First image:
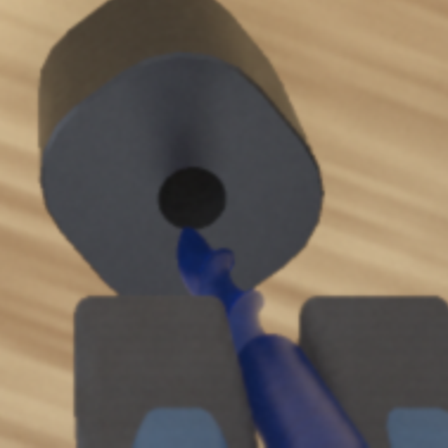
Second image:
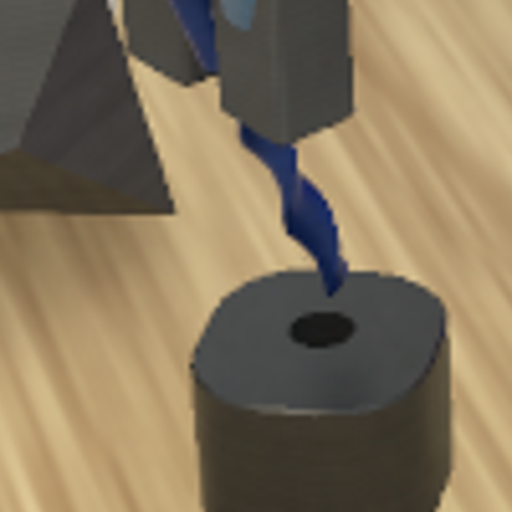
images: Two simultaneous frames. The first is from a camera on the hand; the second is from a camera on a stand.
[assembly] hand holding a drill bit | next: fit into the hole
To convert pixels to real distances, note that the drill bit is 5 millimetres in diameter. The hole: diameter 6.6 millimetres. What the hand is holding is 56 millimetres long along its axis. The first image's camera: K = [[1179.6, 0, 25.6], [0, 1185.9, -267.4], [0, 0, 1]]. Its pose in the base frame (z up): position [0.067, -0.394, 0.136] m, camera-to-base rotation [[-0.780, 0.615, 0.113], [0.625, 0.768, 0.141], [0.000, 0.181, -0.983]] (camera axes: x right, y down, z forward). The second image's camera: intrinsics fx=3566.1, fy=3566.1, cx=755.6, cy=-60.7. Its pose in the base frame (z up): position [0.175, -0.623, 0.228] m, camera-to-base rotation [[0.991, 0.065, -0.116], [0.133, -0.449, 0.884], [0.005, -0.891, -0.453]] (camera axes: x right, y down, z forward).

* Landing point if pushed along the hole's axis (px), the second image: [338, 322]
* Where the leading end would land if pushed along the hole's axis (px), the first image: [191, 218]
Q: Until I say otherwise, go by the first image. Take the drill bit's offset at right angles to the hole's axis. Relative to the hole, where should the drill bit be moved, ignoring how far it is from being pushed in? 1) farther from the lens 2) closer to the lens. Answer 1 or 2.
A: 2
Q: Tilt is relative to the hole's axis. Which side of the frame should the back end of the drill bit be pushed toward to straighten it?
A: Left
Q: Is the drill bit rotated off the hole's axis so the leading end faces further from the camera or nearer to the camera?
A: Further
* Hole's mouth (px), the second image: [322, 329]
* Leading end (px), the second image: [336, 277]
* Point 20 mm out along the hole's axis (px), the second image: [312, 154]
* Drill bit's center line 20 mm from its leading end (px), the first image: [239, 320]
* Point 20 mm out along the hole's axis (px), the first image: [227, 345]
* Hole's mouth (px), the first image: [192, 198]
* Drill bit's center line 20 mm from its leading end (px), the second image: [266, 137]
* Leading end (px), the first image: [199, 252]
